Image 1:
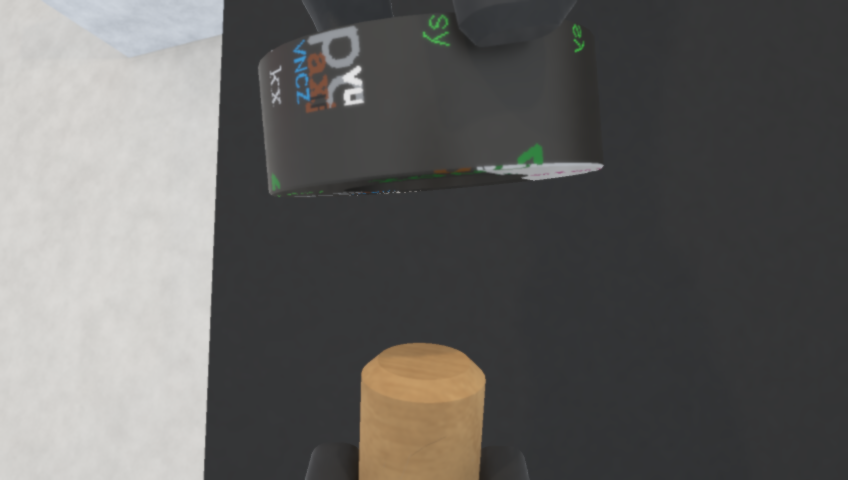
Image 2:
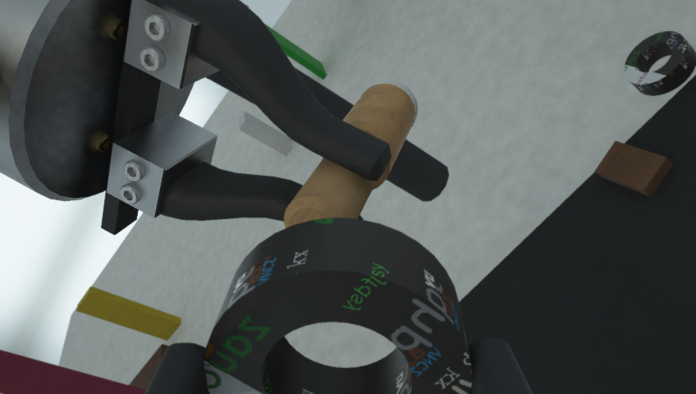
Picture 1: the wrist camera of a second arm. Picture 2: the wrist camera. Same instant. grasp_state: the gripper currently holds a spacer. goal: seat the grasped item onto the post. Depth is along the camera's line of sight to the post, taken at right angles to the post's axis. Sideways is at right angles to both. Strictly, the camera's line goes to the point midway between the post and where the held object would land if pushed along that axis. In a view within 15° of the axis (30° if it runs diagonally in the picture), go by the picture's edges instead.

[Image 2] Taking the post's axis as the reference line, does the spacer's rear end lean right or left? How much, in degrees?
right, 11°
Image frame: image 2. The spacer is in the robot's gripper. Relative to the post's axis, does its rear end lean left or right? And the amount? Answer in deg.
right, 11°
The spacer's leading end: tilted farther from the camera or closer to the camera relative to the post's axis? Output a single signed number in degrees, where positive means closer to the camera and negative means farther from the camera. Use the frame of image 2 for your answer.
-8
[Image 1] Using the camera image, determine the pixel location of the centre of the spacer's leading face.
x=435, y=183
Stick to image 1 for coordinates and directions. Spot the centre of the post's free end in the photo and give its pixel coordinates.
x=424, y=360
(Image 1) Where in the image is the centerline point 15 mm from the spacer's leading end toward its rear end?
x=427, y=77
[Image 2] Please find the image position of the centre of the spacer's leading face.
x=342, y=318
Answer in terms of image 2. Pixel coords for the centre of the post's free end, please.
x=313, y=230
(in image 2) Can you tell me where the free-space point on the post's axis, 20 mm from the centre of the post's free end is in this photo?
x=280, y=282
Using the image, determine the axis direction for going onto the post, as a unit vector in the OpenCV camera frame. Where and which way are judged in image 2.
[0.28, -0.48, 0.83]
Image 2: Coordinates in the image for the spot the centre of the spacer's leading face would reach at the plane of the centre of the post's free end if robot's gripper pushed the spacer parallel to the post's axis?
x=368, y=259
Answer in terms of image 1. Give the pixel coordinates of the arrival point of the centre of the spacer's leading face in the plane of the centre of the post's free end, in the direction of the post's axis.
x=429, y=322
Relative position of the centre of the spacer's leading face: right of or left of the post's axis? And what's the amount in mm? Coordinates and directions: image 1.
right, 0.5 mm
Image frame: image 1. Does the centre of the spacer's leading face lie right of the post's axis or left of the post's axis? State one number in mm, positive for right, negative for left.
0.5
